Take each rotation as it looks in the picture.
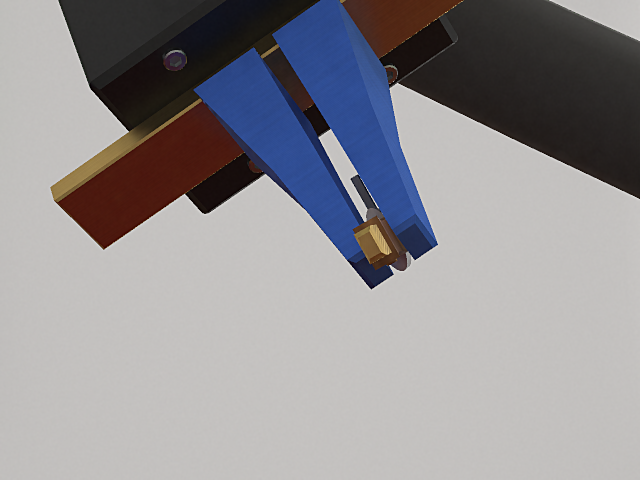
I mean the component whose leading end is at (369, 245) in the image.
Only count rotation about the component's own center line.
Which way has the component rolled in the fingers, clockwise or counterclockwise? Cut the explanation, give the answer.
clockwise

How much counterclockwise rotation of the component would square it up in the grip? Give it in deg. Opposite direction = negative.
5
